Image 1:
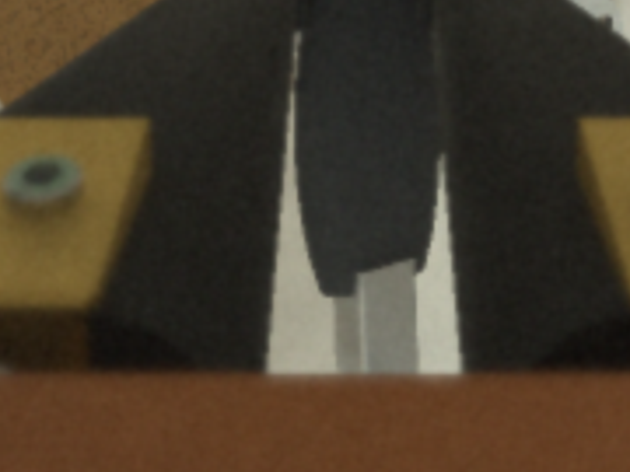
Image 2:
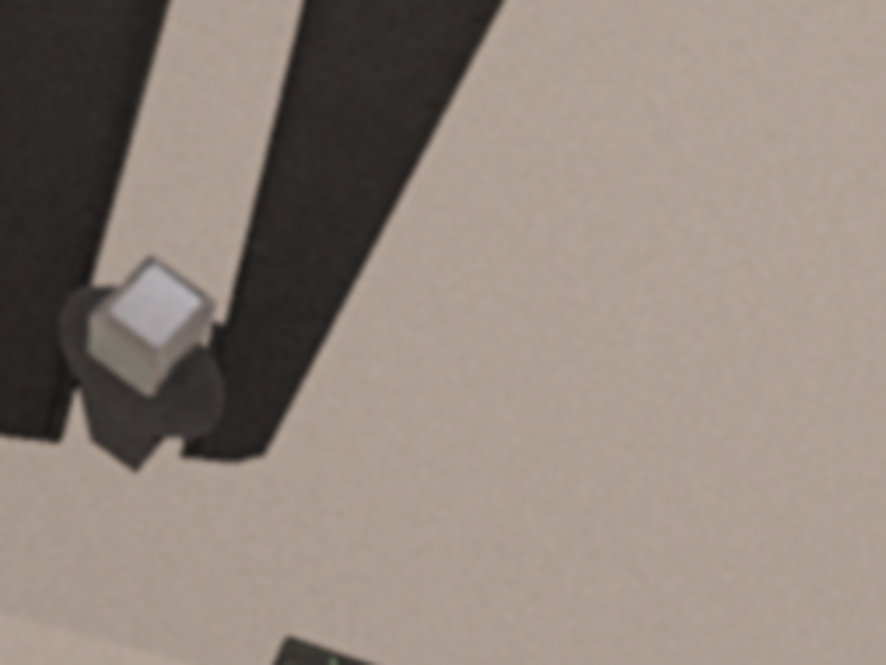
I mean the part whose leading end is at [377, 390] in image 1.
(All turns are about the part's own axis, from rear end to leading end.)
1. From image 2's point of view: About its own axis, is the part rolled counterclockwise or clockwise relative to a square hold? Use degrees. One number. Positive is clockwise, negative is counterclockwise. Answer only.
28
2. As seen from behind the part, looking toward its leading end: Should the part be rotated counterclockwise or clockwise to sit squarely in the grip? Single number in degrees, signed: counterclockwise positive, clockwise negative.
-28
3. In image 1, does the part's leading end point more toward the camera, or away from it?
Away
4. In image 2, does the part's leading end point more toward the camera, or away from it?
Toward
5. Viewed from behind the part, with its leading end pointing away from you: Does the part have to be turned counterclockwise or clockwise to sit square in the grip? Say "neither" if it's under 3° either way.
Clockwise
